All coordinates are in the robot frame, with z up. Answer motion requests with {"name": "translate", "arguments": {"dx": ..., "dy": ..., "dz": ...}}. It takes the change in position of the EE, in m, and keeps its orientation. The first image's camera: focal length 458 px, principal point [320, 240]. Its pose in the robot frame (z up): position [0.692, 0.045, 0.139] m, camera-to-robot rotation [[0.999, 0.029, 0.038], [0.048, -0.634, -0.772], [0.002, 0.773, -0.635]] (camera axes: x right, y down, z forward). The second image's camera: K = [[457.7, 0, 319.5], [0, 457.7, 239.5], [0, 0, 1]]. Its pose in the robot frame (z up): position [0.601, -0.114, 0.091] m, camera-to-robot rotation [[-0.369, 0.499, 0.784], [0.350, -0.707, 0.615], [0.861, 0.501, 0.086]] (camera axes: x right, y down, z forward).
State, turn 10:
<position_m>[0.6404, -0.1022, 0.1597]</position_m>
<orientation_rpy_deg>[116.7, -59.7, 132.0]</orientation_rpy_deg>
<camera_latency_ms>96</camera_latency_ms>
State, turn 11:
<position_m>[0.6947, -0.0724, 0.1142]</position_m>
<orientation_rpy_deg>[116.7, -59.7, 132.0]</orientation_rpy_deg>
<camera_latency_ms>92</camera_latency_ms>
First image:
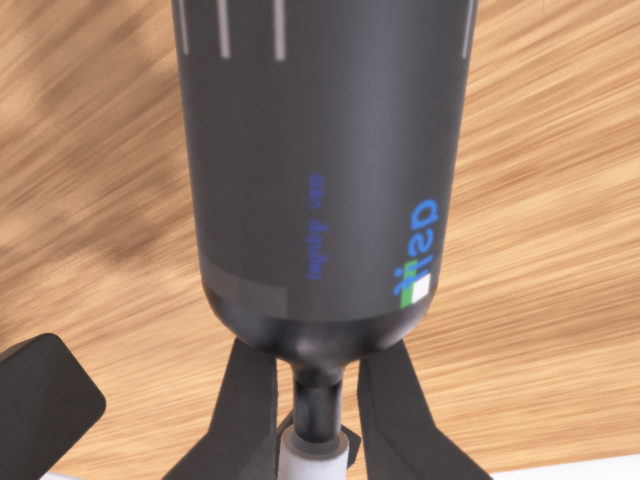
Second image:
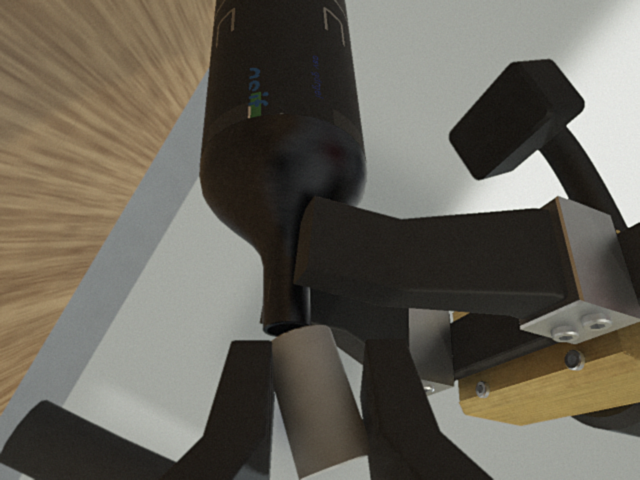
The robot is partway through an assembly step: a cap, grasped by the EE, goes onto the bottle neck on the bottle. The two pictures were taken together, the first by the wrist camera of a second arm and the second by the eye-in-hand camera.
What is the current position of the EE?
[0.6947, -0.0724, 0.1142]

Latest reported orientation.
[116.7, -59.7, 132.0]

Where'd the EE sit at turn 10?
[0.6404, -0.1022, 0.1597]
